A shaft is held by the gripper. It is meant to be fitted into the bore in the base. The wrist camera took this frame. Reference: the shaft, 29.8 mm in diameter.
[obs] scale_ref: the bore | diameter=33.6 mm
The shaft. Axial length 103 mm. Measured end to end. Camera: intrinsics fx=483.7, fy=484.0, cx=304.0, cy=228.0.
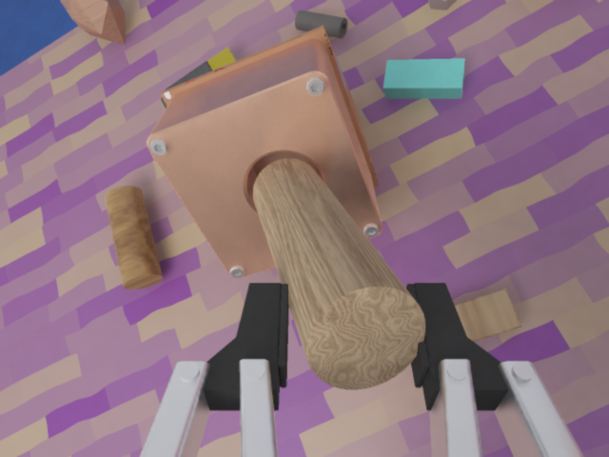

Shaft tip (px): (287, 192)
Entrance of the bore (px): (284, 188)
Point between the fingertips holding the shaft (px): (346, 295)
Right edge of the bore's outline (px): (323, 190)
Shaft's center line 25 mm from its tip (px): (299, 214)
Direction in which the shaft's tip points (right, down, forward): [-0.21, -0.41, 0.89]
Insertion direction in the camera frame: [0.00, -0.58, 0.81]
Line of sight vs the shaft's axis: 23 degrees
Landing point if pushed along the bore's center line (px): (287, 186)
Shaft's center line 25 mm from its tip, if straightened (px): (285, 226)
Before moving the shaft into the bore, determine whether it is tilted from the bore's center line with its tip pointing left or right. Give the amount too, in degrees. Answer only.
12 degrees left
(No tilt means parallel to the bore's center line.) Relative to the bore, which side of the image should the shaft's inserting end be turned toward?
Right
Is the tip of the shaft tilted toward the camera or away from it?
away
